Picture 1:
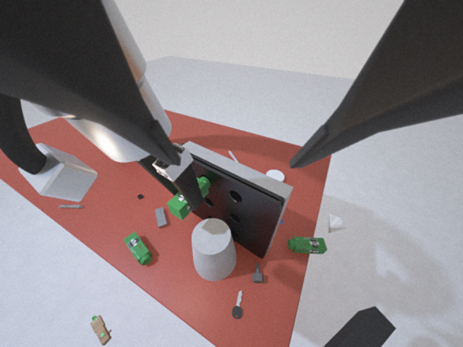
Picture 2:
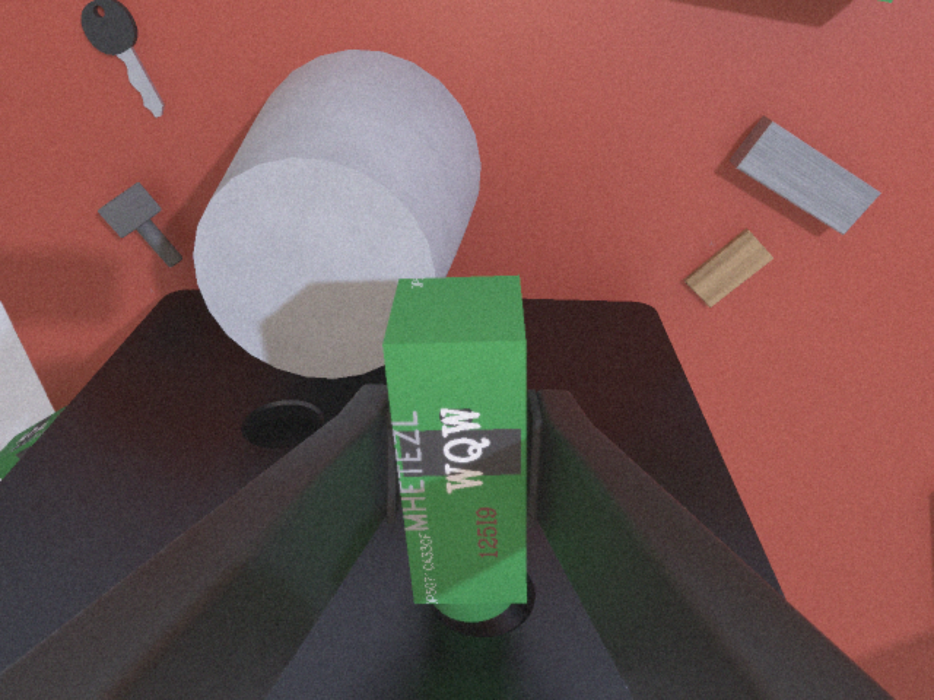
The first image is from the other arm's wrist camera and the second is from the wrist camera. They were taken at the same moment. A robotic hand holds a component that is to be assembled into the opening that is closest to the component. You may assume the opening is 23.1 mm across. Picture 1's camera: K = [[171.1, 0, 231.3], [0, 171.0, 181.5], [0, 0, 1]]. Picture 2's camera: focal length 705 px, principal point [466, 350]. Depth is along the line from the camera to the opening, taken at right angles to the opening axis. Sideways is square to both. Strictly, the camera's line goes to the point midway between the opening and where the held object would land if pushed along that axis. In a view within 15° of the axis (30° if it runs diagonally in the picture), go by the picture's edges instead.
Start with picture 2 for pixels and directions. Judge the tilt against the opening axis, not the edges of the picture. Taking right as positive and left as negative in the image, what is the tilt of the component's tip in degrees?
3.6°

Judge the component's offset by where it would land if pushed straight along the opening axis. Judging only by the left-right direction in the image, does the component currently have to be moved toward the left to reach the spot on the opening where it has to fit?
No

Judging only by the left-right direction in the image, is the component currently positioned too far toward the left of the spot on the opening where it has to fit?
Yes
